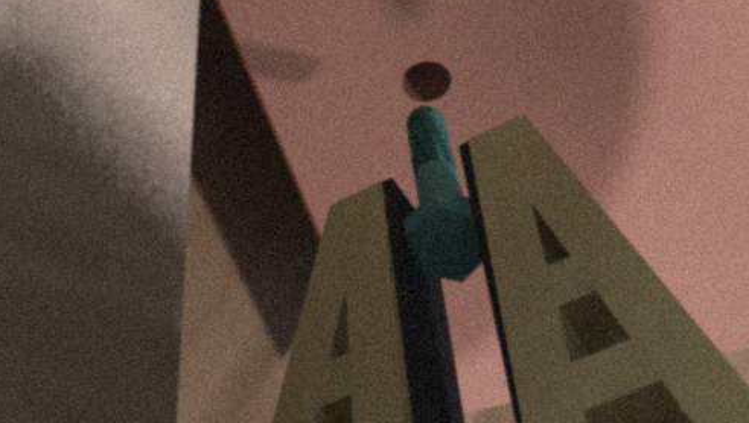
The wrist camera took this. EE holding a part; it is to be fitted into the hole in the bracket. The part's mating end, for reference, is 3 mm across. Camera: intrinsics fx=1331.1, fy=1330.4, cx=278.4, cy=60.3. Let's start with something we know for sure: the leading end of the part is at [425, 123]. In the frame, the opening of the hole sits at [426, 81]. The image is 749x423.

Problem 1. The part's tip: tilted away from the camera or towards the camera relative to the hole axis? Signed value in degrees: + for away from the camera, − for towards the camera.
21
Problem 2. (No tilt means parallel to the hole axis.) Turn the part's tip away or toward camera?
toward
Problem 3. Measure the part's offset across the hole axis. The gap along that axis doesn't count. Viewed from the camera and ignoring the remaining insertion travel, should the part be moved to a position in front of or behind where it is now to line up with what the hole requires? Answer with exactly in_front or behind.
behind
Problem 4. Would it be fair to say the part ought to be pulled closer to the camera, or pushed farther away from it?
pushed
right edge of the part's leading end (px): [444, 119]
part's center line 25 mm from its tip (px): [449, 242]
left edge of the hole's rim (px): [401, 86]
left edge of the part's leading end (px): [406, 126]
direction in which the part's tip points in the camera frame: [0.05, -0.24, 0.97]
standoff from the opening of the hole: 0.81 cm
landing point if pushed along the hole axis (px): [414, 63]
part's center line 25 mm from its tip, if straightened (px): [468, 367]
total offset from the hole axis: 0.21 cm
